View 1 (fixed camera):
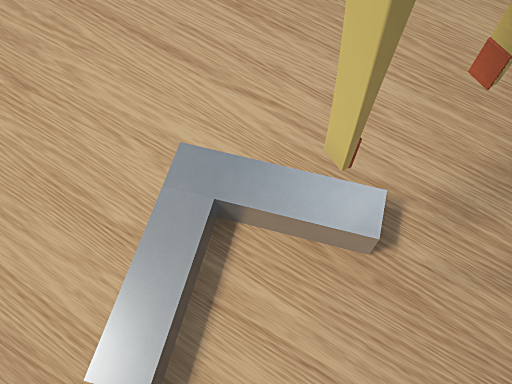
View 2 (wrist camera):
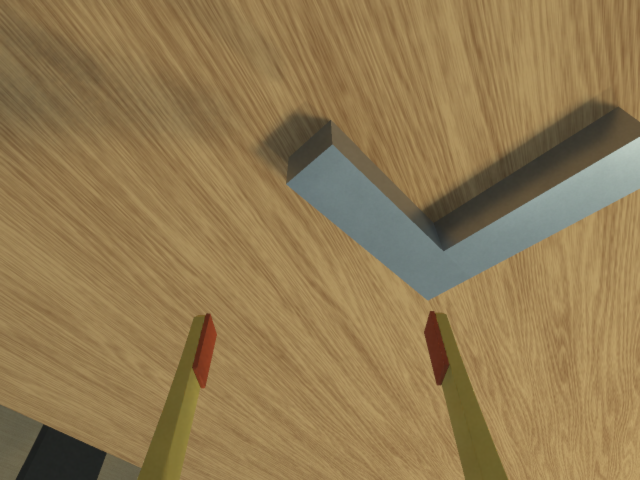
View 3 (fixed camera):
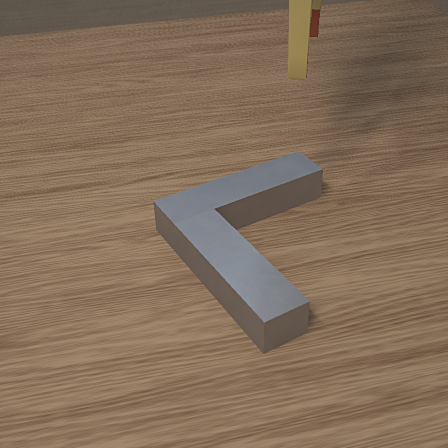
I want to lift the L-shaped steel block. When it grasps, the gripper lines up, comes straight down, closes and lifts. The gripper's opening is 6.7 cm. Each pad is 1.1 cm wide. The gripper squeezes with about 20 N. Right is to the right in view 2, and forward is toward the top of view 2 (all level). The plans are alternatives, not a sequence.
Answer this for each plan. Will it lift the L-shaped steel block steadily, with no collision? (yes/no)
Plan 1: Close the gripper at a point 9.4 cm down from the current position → no
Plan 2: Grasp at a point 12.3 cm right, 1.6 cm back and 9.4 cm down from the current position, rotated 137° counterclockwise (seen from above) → no
